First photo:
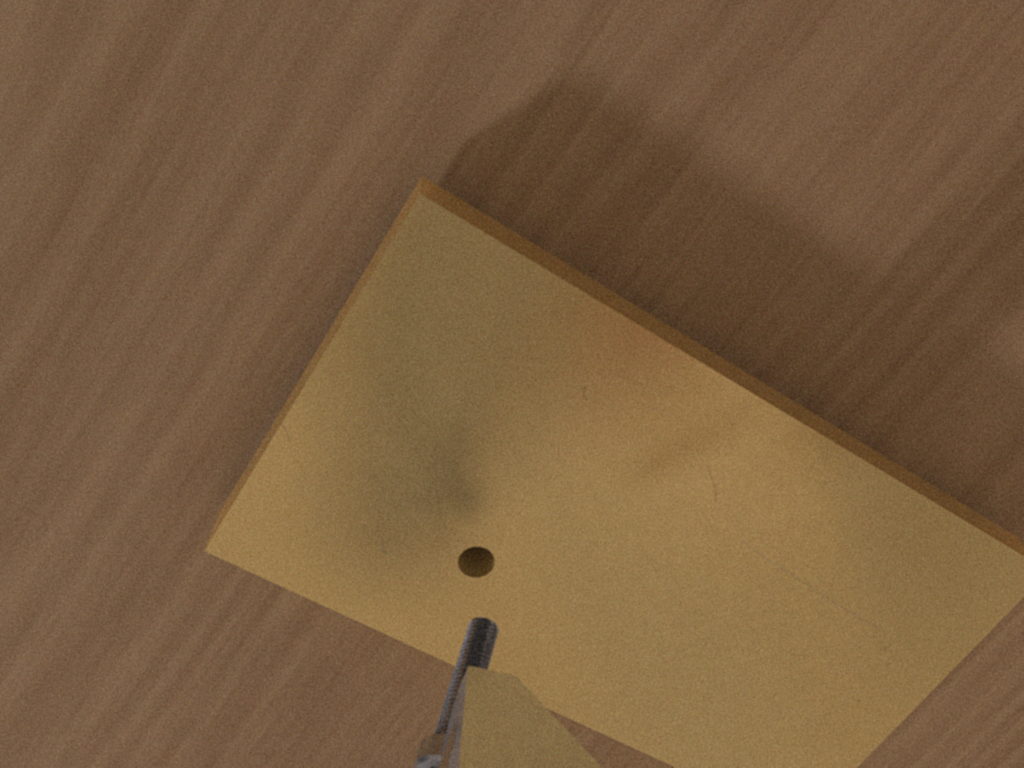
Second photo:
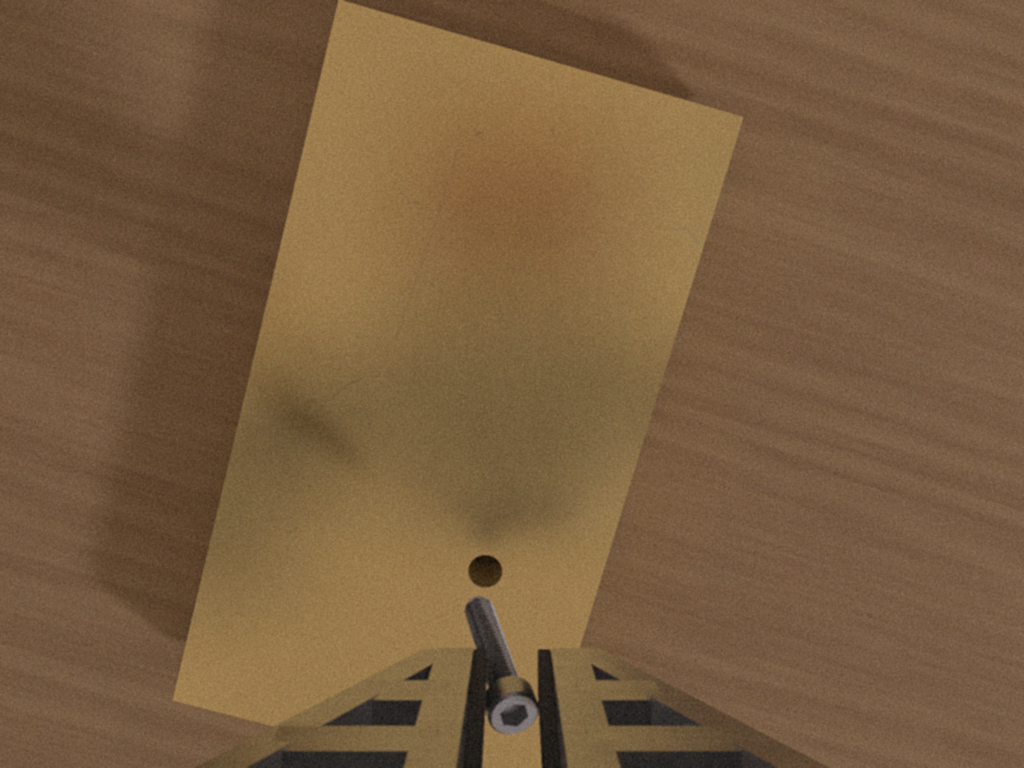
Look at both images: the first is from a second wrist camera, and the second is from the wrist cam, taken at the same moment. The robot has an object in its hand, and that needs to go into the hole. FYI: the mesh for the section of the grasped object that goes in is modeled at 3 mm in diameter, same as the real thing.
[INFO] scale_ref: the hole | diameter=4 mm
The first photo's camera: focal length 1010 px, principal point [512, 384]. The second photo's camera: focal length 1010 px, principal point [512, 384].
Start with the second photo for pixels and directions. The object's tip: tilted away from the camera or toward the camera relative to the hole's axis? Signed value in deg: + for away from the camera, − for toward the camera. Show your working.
Tip at [478, 607]
10 mm back along its center line: [498, 667]
If it were straight, that would be at [474, 649]
The difference has a component of 18.4 px away from the camera
At about 10.05 px/mm, that's 18.4 / 10.05 = 1.8 mm
Its tail end leans asin(1.8 / 10) = 10° that way, so its tip points toward the camera
=> -10
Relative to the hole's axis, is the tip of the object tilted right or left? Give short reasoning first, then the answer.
Tip at [478, 607]
10 mm back along its center line: [498, 667]
If it were straight, that would be at [474, 649]
The difference has a component of 25.1 px right
At about 10.72 px/mm, that's 25.1 / 10.72 = 2.3 mm
Its tail end leans asin(2.3 / 10) = 13° that way, so its tip points left
=> left
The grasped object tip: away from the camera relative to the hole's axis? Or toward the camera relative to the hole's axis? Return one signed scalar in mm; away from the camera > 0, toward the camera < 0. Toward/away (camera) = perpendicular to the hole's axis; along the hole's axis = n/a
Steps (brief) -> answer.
The second photo: tip at [478, 607], hole at [485, 571]
The first photo: tip at [483, 626], hole at [476, 562]
Let g be the gap along the axis, d the offset away from the second photo's camera, and s the offset to the right in the second photo
s ≈ -0.4 mm
In the second photo it looks 3.7 mm out along the axis: 0.35 g + 0.94 d + 0.01 s = 3.7
In the first photo it looks 6.1 mm out along the axis: 0.56 g - 0.33 d + 0.76 s = 6.1
Solving: g = 11.3 mm, d = -0.3 mm
=> -0.3
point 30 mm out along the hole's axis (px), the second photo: [475, 697]
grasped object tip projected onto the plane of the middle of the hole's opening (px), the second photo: [481, 568]
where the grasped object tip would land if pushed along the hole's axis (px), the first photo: [479, 559]
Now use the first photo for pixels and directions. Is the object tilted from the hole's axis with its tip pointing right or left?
right
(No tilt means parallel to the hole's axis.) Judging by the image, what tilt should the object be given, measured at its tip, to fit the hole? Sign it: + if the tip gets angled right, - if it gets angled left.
-15°
